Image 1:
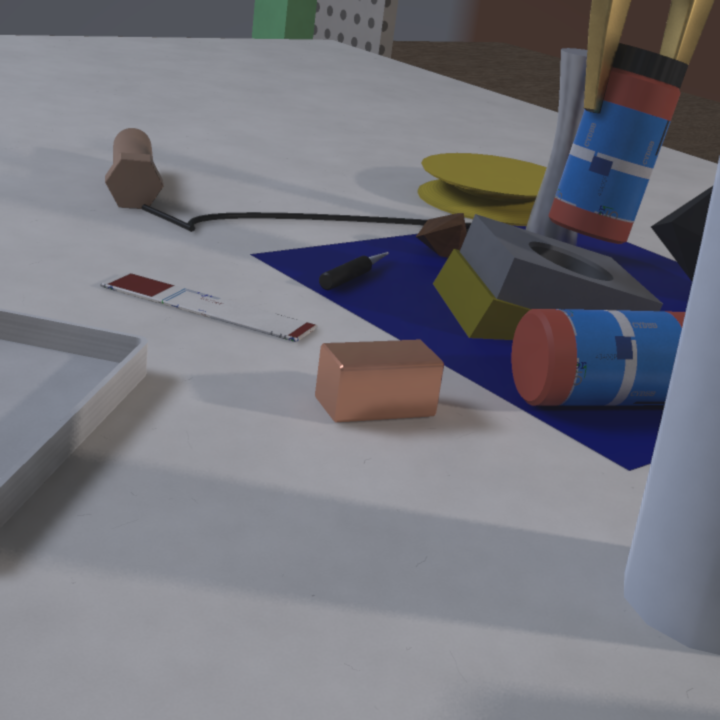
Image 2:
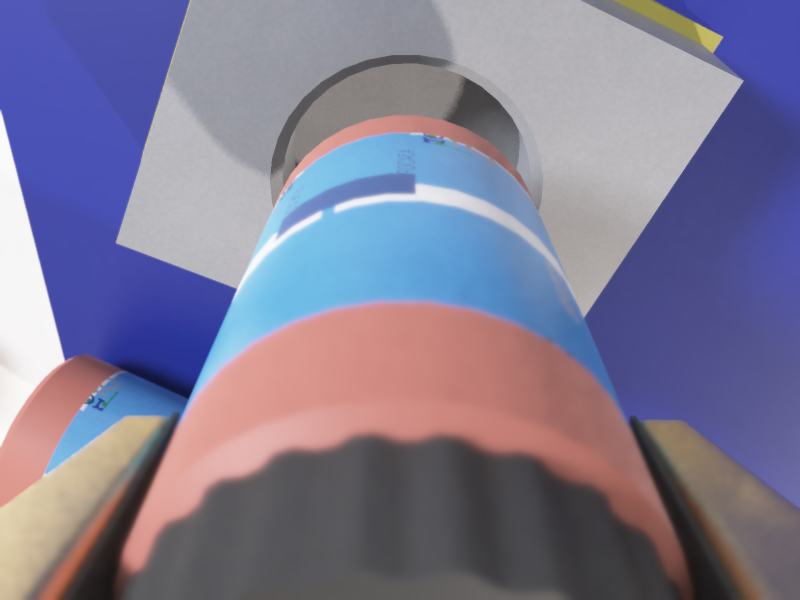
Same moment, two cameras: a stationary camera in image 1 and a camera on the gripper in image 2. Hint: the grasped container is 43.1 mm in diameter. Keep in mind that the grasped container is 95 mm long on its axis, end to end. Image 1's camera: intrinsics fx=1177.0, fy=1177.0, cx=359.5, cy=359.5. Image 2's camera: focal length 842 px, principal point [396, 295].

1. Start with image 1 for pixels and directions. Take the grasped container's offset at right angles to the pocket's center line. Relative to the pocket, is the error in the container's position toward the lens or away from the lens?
Toward the lens

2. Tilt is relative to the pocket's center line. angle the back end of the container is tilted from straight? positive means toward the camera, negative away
-4°

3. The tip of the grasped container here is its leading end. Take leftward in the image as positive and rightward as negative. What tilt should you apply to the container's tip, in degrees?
5°

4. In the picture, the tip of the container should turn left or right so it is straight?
left

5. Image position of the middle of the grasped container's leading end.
[586, 231]

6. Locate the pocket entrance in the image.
[570, 260]

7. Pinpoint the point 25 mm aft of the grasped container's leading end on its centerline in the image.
[602, 186]

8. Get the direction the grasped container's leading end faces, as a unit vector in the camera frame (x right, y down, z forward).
[-0.29, 0.92, 0.26]

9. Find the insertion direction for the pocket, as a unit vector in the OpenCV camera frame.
[-0.34, 0.88, 0.33]

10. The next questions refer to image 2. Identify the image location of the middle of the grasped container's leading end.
[405, 245]

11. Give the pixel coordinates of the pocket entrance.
[406, 191]

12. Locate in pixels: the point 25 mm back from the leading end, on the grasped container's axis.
[404, 313]

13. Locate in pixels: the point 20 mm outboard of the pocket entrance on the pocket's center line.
[405, 243]

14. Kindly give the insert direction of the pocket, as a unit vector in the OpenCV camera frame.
[0.01, -0.52, 0.86]

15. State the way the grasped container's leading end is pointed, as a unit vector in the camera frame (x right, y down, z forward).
[0.01, -0.42, 0.91]

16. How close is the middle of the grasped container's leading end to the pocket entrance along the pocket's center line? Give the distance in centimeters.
1.76 cm

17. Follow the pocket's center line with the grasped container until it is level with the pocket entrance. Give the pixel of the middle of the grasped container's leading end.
[405, 199]

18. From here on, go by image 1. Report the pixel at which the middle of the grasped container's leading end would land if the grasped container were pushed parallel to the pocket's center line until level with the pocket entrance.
[572, 262]
